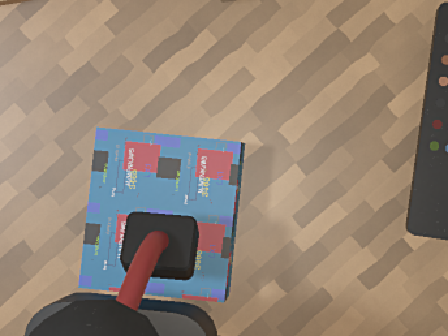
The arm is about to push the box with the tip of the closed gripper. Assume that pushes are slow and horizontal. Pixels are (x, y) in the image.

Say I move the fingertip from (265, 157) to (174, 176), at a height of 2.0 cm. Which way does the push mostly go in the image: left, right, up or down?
left

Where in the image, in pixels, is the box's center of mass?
(164, 213)

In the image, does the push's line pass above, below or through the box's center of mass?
Above it

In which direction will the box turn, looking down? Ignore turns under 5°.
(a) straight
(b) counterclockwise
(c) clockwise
b
